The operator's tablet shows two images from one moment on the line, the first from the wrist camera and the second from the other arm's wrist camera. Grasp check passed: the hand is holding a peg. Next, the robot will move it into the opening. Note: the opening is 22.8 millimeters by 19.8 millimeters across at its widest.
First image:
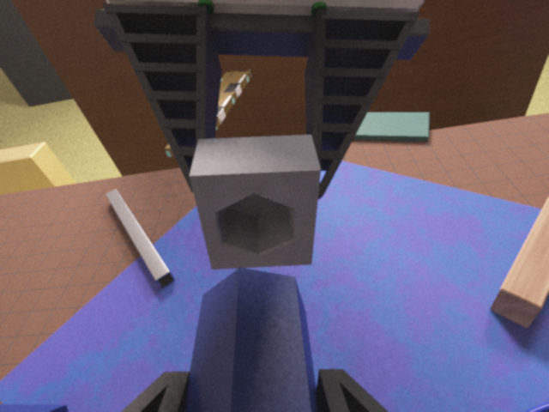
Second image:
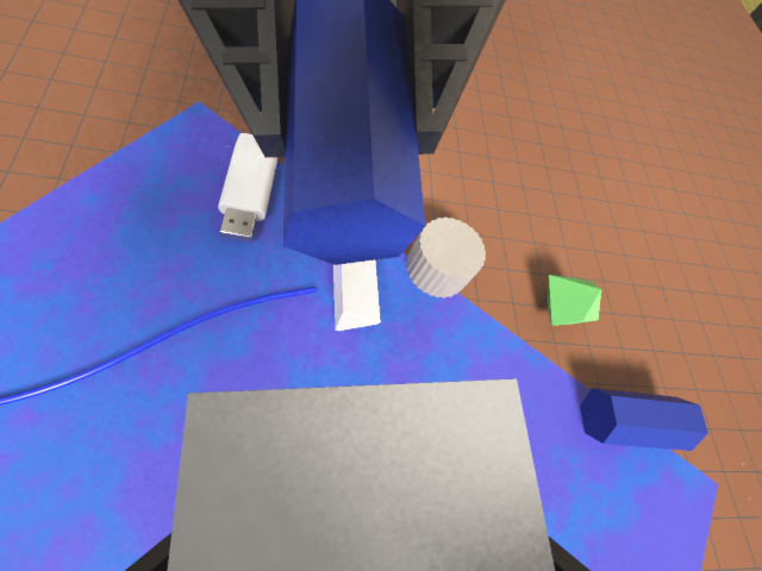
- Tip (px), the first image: (255, 302)
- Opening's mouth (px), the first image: (256, 227)
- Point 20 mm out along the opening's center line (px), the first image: (257, 291)
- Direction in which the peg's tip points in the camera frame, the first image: [-0.03, -0.59, 0.80]
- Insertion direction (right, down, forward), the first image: [-0.04, -0.66, 0.75]
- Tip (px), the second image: (352, 236)
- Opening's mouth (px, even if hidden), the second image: (357, 417)
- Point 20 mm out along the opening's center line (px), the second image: (351, 279)
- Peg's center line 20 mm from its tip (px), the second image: (348, 125)
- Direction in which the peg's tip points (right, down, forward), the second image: [0.05, 0.94, -0.34]
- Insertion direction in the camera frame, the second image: [0.06, 0.90, -0.43]
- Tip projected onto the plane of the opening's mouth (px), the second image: (360, 412)
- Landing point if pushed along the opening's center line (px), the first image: (255, 217)
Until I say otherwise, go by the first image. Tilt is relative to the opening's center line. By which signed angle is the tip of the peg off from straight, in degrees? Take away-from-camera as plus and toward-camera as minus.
+5°
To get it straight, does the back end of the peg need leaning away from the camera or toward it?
Away from the camera
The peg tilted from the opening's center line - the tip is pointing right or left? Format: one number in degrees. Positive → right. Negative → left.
1
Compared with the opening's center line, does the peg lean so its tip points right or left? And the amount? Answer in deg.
1° right
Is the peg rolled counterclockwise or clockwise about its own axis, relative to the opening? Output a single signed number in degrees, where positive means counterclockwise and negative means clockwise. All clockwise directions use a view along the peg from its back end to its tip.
13
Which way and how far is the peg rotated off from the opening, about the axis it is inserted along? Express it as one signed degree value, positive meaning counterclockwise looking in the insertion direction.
+13°
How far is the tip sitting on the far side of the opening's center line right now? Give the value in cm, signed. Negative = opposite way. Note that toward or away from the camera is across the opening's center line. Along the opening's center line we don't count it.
-0.37
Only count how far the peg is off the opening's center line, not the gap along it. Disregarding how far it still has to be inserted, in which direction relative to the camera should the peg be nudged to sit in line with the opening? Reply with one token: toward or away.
away
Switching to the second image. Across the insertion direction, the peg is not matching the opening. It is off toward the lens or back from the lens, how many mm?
Toward the lens, 3.7 mm.
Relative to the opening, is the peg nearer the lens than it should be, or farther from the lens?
Nearer
